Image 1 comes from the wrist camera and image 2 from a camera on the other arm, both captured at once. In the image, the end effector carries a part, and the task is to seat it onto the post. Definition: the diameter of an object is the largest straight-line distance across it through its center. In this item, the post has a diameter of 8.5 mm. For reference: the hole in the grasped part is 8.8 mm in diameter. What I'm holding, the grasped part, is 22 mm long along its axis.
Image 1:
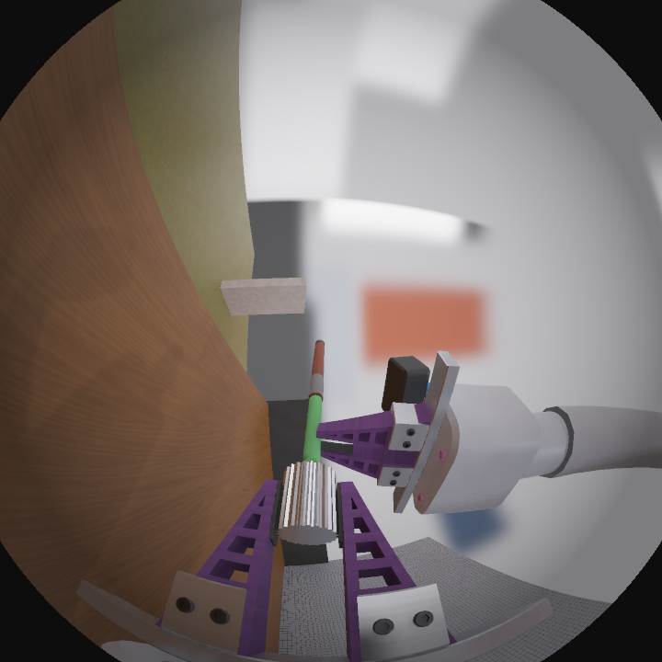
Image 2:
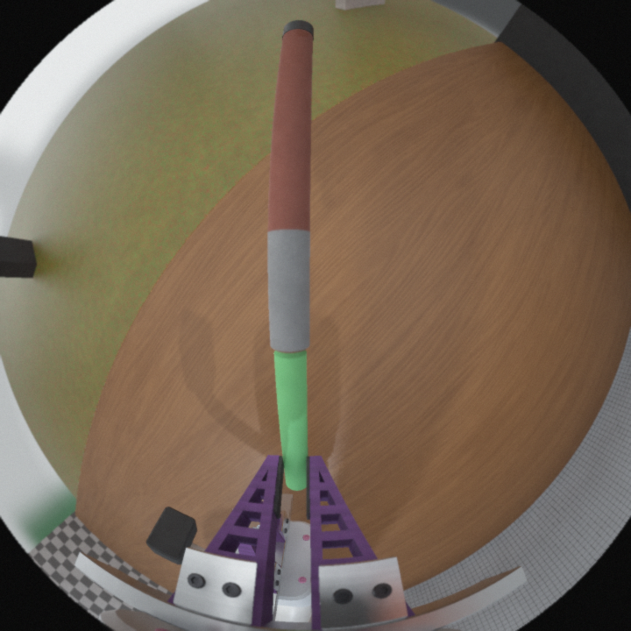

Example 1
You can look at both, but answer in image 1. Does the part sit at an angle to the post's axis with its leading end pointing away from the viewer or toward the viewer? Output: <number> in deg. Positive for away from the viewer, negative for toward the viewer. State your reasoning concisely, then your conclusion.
If it were straight, the part would be seen about 51° from end-on
It's seen about 55° from end-on
Its rear end leans 55 - 51 = 4° away from the viewer, so its leading end points toward the viewer
So: -4

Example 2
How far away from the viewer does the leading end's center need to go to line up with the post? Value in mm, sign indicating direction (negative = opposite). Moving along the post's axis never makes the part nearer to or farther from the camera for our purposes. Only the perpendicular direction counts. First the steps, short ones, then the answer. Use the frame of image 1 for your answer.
Image 1: leading end at (310, 476), post at (311, 461)
Image 2: leading end at (247, 514), post at (297, 484)
Let g be the gap along the axis, d the offset away from image 1's camera, and s the offset to the right in image 1
s ≈ -0.1 mm
In image 1 it looks 5.2 mm out along the axis: 0.74 g + 0.68 d = 5.2
In image 2 it looks -24.4 mm across the axis (right is positive): 1.0 d - 0.07 s = -24.4
Solving: g = 29.5 mm, d = -24.4 mm
So: 24.4

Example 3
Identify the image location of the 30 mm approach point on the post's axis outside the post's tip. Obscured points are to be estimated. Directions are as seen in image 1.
(308, 513)

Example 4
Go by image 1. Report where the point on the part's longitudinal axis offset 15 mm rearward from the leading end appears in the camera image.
(308, 515)

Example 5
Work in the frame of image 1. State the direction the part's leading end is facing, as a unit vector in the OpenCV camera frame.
[-0.02, -0.36, 0.93]

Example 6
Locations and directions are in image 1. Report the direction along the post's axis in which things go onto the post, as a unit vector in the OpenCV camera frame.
[-0.02, -0.29, 0.96]

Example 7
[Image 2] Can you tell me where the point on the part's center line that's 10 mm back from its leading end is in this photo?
(252, 523)

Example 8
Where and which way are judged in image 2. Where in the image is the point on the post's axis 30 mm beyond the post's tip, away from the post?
(300, 518)

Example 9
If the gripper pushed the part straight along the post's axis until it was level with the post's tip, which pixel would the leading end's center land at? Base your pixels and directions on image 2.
(234, 480)

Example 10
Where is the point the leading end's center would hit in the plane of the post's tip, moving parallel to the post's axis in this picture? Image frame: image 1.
(313, 422)
